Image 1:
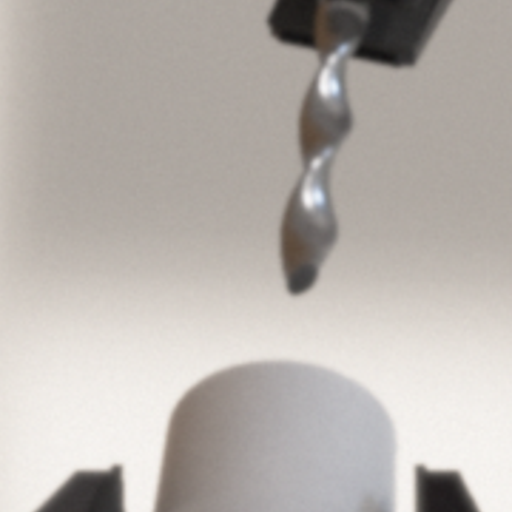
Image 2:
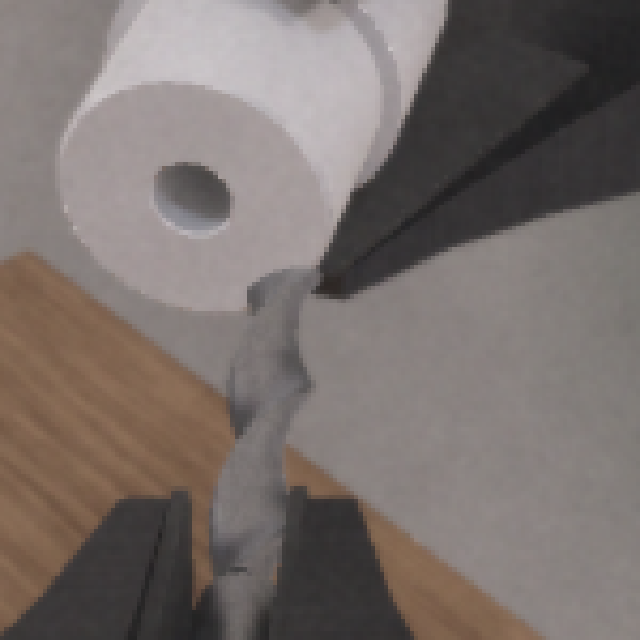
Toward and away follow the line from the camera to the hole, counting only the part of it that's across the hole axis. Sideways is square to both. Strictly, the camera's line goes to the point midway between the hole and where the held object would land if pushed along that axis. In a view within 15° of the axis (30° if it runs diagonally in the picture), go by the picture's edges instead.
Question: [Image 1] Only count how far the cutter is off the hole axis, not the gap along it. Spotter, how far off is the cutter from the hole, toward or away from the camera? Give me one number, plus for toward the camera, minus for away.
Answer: +9.1 mm
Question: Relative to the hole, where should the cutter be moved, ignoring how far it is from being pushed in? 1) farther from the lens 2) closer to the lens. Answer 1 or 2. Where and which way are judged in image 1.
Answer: 1
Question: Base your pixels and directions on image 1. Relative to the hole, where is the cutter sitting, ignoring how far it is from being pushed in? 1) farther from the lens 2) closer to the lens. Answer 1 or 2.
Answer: 2
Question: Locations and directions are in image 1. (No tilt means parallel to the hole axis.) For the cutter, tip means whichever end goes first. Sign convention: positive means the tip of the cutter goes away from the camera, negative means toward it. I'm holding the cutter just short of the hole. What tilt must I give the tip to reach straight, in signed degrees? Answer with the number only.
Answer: -12
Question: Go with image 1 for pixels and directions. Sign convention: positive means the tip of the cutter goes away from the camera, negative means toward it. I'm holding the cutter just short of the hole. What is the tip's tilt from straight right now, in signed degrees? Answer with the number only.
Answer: 12
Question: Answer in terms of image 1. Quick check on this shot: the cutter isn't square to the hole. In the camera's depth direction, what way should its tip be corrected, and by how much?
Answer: Toward the camera, 12°
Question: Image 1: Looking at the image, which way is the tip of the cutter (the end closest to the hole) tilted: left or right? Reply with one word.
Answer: left
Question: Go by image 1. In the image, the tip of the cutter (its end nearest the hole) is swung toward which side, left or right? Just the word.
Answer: left
